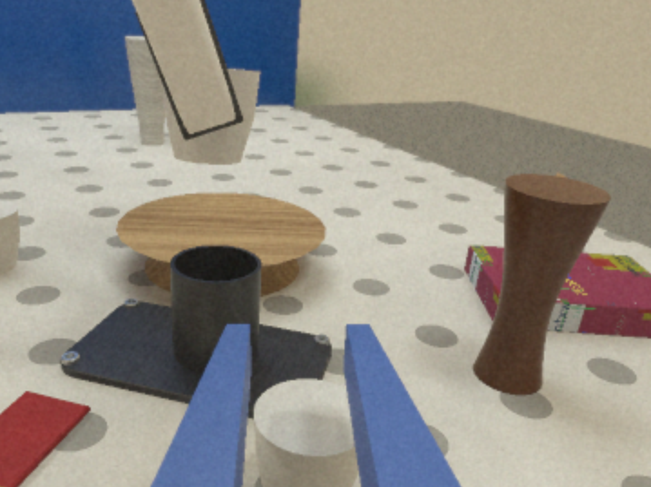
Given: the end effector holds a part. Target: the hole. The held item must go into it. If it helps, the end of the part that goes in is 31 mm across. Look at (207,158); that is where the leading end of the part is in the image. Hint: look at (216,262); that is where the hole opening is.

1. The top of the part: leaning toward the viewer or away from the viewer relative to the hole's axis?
Away
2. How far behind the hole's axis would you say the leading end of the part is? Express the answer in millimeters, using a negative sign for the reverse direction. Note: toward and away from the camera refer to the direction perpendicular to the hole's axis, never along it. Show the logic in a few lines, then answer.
Bottom at (207,158), hole at (216,262)
Gap along the axis ≈ 39.5 mm
Pushed straight in, it lands at (208,260)
Its miss has a component of 2.6 px away from the viewer
Scale that way ≈ 1.09 px/mm
Offset = 2.6 / 1.09 = 2.4 mm
=> 2.4
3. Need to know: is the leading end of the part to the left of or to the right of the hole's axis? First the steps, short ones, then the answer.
Bottom at (207,158), hole at (216,262)
Gap along the axis ≈ 39.5 mm
Pushed straight in, it lands at (208,260)
Its miss has a component of 8.2 px to the left
Scale that way ≈ 2.64 px/mm
Offset = 8.2 / 2.64 = 3.1 mm
=> Left
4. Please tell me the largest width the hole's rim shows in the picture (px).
83 px
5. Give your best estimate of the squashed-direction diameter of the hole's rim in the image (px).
35 px
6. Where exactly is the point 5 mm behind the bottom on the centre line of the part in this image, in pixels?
(208,144)
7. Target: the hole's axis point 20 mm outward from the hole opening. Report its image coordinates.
(216,213)
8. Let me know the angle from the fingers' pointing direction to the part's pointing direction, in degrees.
23°
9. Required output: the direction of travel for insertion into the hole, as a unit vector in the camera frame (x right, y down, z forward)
[-0.06, 0.90, 0.43]
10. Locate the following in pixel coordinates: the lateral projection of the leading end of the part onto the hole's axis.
(216,160)
